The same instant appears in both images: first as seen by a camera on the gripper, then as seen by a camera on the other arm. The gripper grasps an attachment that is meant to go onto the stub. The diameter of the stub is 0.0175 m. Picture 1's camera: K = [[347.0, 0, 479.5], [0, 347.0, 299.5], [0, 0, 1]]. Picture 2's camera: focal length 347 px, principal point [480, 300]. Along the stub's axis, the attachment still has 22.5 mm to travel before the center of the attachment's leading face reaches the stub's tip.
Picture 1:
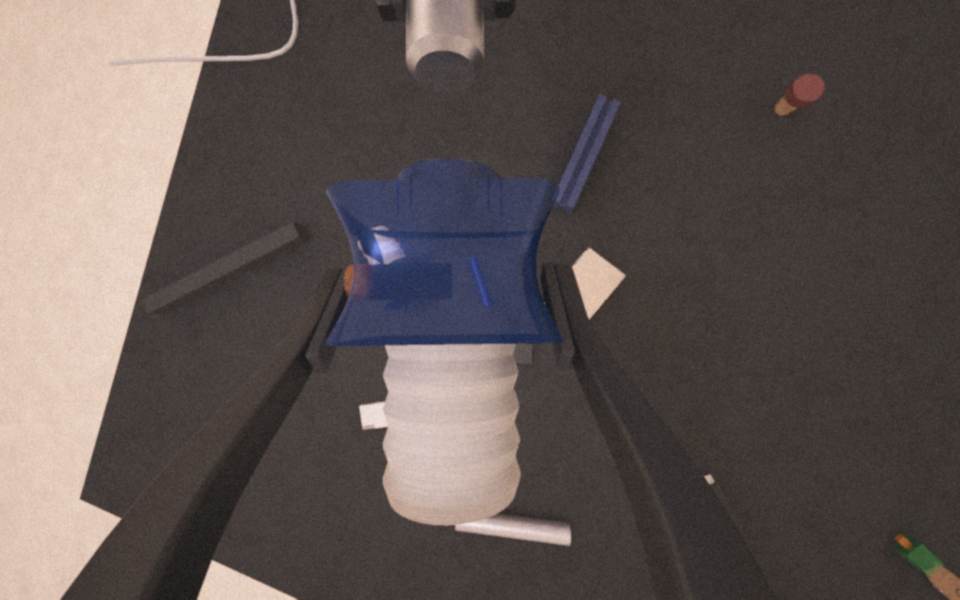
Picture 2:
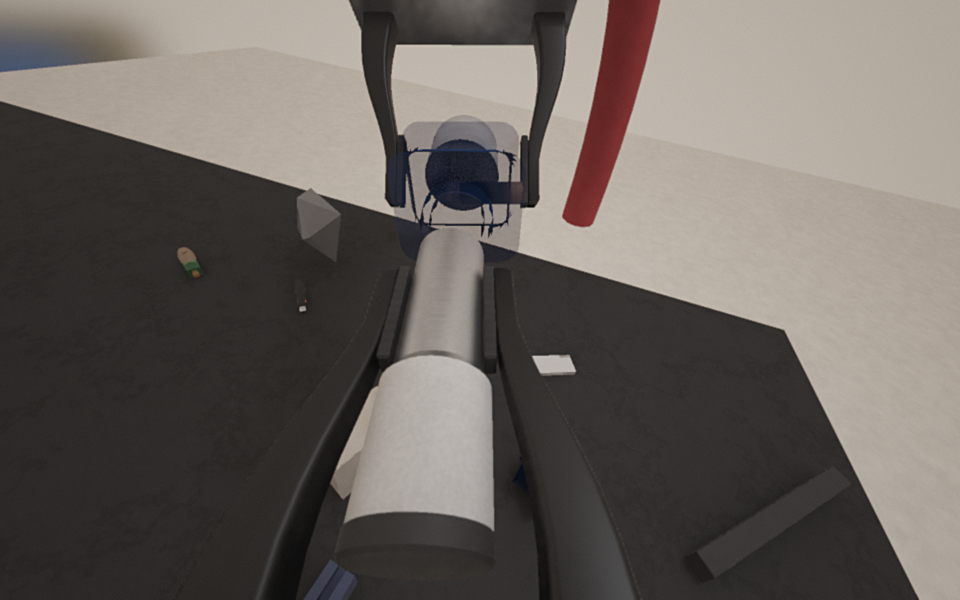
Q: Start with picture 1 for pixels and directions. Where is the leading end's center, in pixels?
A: [450, 181]
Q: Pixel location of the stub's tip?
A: [445, 73]
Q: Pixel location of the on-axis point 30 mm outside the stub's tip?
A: [446, 204]
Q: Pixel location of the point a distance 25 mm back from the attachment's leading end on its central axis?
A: [451, 285]
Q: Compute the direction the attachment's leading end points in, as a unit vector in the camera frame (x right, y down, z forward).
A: [-0.01, -1.00, 0.06]
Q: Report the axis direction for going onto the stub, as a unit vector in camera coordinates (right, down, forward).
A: [-0.01, -1.00, 0.06]
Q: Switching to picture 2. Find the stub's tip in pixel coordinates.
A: [451, 251]
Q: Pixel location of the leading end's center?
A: [456, 226]
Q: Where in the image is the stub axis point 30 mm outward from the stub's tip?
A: [457, 199]
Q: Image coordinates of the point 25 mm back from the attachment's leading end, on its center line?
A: [460, 191]
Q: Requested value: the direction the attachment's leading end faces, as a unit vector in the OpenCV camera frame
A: [-0.01, 0.69, -0.72]
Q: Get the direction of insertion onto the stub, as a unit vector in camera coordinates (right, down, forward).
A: [-0.01, 0.69, -0.72]
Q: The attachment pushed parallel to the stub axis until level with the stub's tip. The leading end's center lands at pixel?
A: [452, 268]
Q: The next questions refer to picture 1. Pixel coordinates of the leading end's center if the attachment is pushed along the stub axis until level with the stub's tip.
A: [449, 91]
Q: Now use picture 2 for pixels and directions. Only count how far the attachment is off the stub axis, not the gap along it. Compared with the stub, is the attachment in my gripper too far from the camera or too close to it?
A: It's too far from the camera.
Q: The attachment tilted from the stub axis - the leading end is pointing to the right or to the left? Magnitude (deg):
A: 0°
